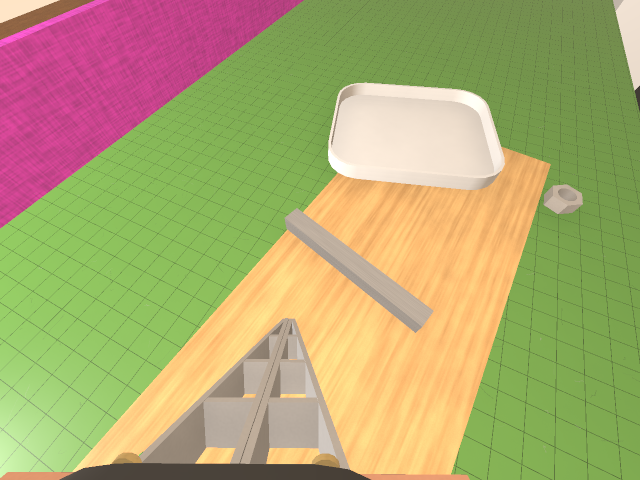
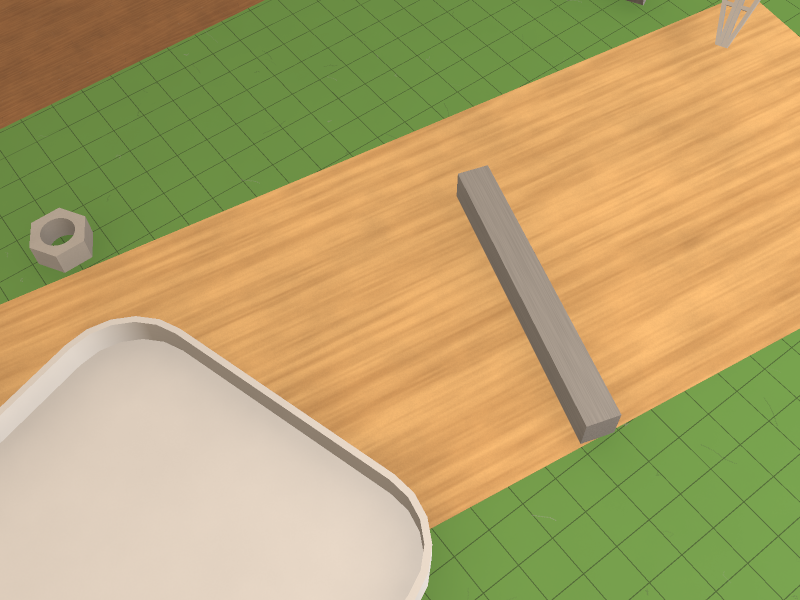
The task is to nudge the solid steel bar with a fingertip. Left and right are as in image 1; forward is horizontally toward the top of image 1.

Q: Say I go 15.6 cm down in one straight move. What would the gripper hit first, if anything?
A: The table
